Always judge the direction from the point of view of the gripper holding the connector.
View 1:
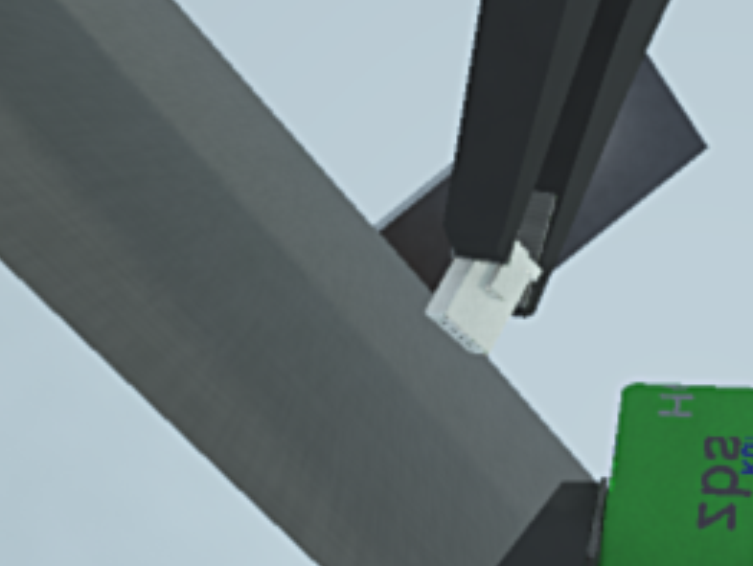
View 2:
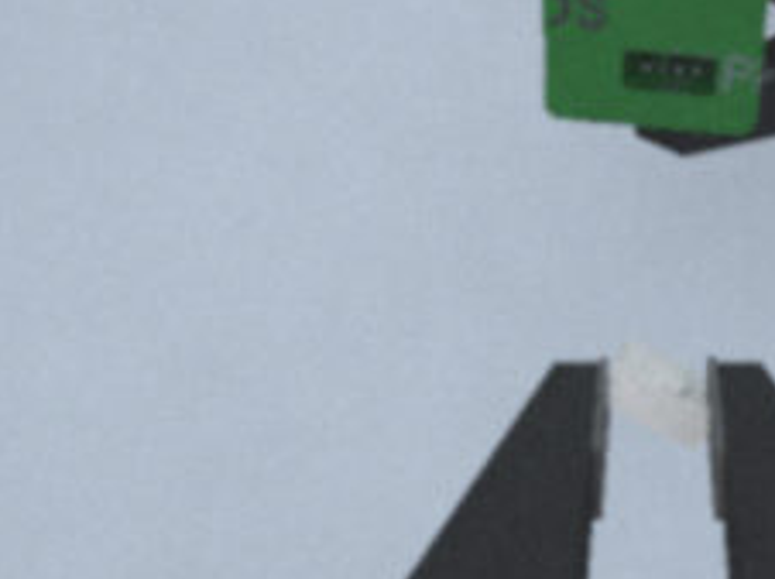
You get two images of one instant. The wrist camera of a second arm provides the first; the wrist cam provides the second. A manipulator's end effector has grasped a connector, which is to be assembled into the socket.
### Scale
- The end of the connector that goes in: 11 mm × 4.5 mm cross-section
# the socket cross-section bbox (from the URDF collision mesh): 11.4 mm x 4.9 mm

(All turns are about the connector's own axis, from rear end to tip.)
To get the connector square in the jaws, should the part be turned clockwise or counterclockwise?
Counterclockwise
